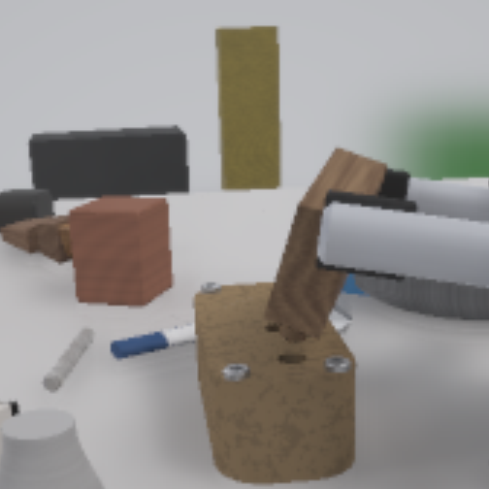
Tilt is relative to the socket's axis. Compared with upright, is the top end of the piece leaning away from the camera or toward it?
toward

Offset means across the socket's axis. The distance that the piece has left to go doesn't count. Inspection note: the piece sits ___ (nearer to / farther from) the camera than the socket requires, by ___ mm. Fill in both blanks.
Farther from, 5 mm

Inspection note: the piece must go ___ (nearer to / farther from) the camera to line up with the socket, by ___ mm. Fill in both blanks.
Nearer to, 5 mm

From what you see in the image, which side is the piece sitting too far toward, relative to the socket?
The right

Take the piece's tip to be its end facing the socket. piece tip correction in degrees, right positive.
16.3

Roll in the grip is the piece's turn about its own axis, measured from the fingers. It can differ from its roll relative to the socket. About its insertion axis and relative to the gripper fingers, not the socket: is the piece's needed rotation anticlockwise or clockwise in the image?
anticlockwise

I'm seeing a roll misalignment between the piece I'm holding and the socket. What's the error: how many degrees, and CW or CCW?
22.4° CW

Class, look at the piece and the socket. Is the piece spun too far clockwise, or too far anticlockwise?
clockwise

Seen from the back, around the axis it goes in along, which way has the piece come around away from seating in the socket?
Clockwise
